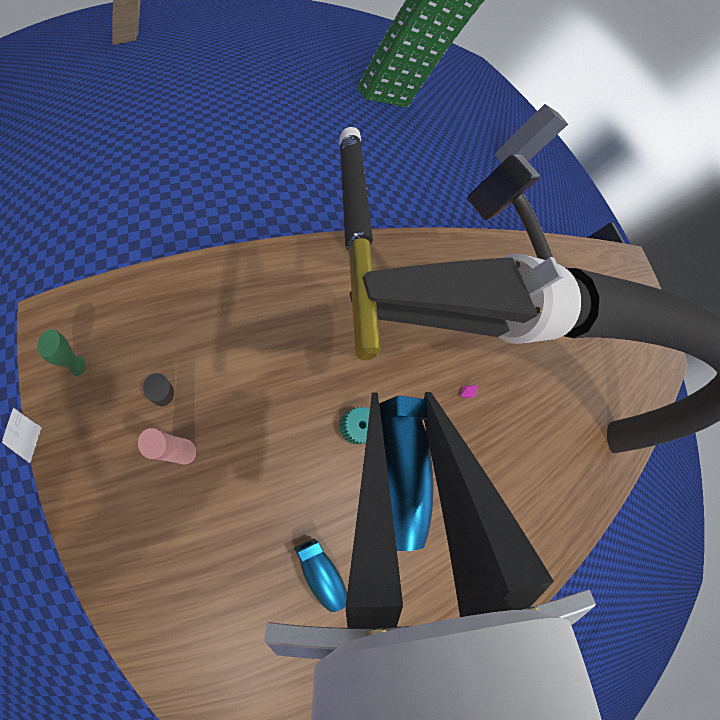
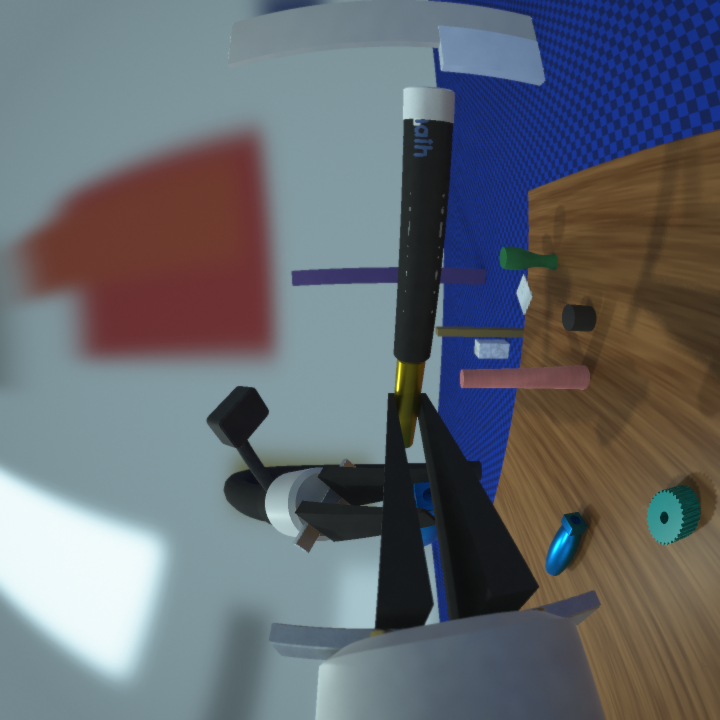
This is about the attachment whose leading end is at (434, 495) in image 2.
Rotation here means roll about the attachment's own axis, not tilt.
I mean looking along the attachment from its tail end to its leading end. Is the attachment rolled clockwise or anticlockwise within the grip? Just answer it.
clockwise
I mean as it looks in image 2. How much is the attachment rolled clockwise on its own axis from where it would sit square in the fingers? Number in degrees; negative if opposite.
-27.5
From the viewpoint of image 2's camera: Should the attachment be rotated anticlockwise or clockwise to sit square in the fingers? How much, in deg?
27.5° clockwise
